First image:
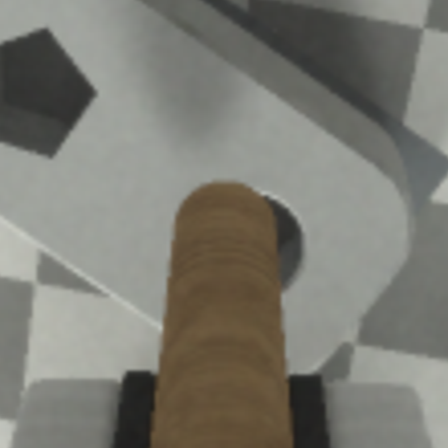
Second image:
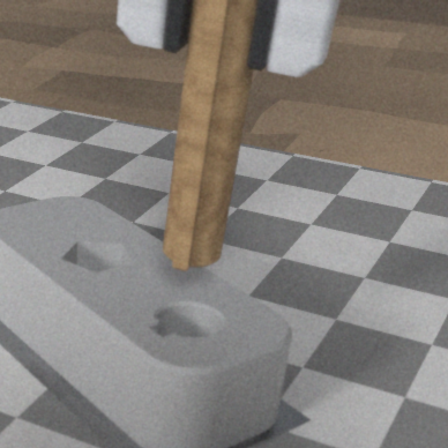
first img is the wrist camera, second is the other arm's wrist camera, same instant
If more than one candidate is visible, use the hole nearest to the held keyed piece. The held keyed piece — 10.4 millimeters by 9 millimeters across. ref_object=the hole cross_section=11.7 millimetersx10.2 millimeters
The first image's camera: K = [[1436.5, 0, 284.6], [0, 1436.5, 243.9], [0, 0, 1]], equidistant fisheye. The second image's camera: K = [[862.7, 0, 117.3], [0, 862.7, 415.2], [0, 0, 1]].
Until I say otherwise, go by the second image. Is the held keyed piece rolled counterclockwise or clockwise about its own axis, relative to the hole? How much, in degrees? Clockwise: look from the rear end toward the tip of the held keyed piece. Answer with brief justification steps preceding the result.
Across its tip, its midline runs from [167, 248] to [215, 260]
Matched to the hole, that would run from [176, 243] to [207, 266]
So it's rolled about 34° counterclockwise
Answer: 34 degrees counterclockwise
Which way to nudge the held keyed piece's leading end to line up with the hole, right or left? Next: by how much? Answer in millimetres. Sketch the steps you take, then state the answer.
Tip at [191, 254], hole at [189, 318]
Gap along the axis ≈ 8.5 mm
Pushed straight in, it lands at [186, 303]
Its miss has a component of 5.0 px left
Scale that way ≈ 6.41 px/mm
Offset = 5.0 / 6.41 = 0.8 mm
Answer: 0.8 mm right
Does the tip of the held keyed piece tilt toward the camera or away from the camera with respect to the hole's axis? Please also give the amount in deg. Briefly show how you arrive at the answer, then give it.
If it were straight, the held keyed piece would be seen about 65° from end-on
It's seen about 61° from end-on
Its rear end leans 65 - 61 = 4° toward the camera, so its tip points away from the camera
Answer: 4 degrees away
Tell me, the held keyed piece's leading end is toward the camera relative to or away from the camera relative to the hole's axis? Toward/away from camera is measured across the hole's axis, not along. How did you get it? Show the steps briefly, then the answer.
The second image: tip at [191, 254], hole at [189, 318]
The first image: tip at [224, 226], hole at [250, 246]
Let g be the gap along the axis, d the offset away from the second image's camera, and s the offset to the right in the second image
s ≈ -0.8 mm
In the second image it looks 9.8 mm out along the axis: 0.87 g + 0.49 d = 9.8
In the first image it looks -1.4 mm out along the axis: 0.31 g - 0.89 d - 0.34 s = -1.4
Solving: g = 8.5 mm, d = 4.9 mm
Answer: Away
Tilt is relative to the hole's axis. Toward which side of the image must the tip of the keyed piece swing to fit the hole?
Right
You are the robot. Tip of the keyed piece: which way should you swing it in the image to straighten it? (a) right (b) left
a
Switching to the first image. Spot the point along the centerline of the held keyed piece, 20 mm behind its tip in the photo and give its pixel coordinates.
[223, 319]
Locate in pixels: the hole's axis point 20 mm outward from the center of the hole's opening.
[239, 321]
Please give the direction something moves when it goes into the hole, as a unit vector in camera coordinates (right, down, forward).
[0.02, -0.31, 0.95]
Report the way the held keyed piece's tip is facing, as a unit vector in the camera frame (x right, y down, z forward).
[-0.03, -0.36, 0.93]
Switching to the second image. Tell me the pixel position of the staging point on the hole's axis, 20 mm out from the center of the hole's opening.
[203, 194]
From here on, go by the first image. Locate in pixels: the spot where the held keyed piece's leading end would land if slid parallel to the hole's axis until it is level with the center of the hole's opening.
[230, 199]
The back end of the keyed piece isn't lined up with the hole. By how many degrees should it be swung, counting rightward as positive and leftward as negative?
-4°
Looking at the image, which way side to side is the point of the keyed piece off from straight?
Left
